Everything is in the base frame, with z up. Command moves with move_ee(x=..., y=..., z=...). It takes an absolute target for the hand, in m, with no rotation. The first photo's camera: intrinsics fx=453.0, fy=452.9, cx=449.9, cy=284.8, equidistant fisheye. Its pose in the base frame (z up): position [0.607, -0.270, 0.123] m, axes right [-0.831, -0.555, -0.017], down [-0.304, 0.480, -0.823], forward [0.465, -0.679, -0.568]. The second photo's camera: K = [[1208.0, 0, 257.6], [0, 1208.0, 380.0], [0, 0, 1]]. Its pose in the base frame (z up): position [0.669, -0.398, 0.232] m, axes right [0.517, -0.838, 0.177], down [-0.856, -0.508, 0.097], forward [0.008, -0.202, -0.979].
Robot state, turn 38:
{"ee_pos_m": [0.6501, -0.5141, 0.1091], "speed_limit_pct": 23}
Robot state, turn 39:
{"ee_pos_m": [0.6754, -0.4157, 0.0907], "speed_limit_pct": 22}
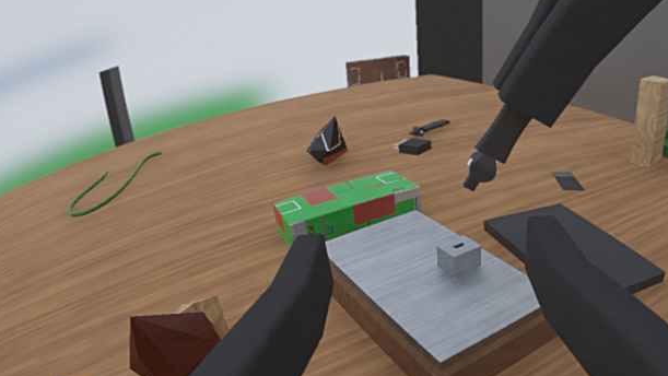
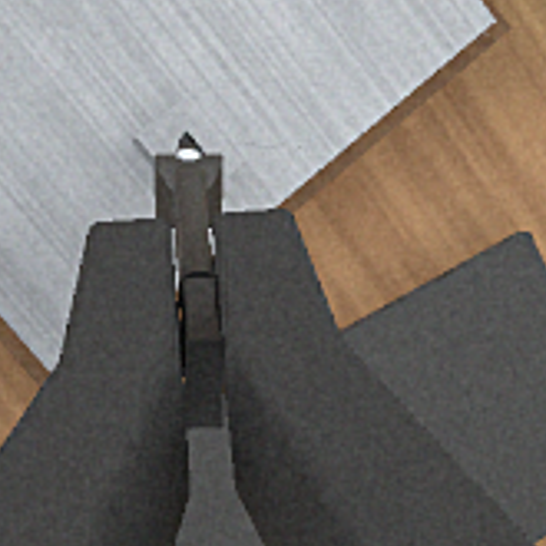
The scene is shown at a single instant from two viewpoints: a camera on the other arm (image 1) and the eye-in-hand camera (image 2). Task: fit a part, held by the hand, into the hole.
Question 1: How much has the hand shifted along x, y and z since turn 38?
[0.0253, 0.0984, -0.0184]
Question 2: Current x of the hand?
0.6754 m
